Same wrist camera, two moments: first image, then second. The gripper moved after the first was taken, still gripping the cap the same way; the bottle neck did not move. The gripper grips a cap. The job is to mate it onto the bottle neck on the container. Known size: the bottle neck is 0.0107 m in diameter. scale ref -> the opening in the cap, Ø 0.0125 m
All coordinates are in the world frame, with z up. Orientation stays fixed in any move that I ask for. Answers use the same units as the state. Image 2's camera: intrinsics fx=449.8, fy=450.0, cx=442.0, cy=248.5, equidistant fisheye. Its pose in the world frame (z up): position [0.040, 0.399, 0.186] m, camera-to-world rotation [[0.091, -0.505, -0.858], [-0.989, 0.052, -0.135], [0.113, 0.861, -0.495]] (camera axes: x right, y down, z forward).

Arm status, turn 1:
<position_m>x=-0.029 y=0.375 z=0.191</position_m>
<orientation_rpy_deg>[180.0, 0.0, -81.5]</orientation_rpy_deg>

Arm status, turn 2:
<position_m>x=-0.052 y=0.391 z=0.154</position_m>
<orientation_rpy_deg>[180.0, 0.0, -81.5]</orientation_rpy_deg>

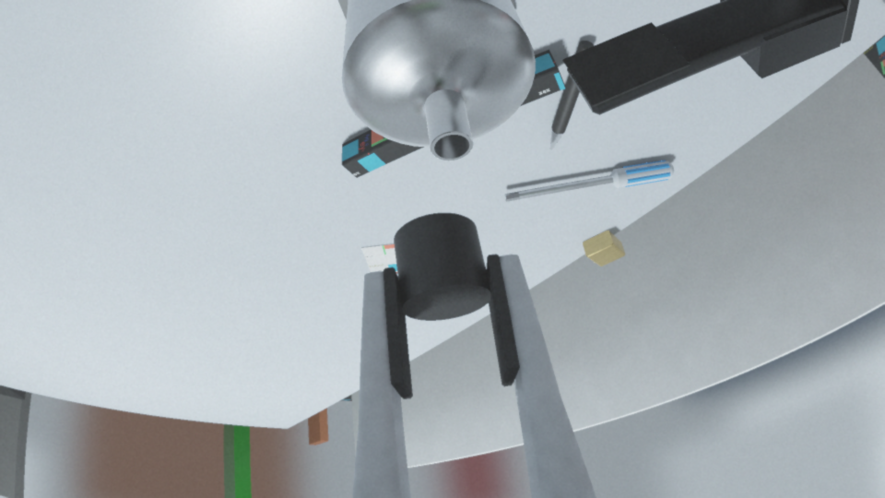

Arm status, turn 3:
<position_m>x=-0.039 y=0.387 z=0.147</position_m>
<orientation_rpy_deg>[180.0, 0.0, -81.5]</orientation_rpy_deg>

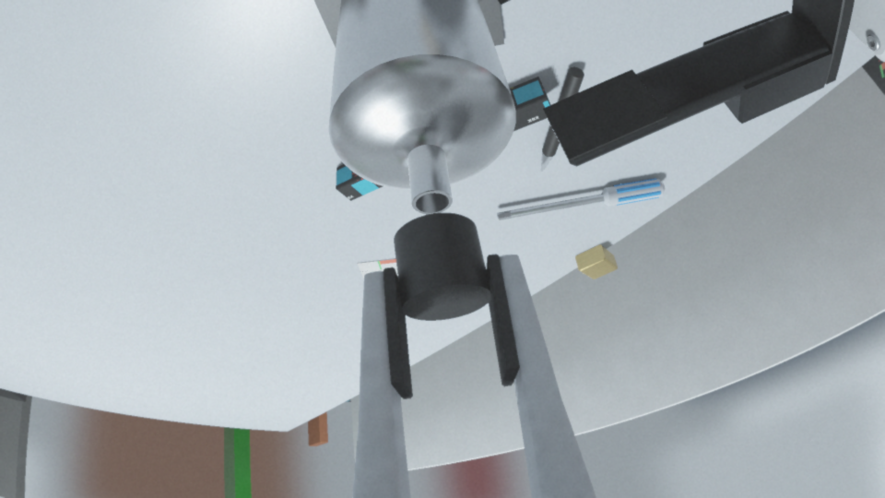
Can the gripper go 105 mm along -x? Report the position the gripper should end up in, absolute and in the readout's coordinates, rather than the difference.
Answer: x=-0.144 y=0.387 z=0.147
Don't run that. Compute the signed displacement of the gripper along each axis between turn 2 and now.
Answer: x=0.013 y=-0.004 z=-0.007
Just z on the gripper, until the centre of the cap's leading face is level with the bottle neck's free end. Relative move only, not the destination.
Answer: x=0.000 y=0.000 z=-0.020
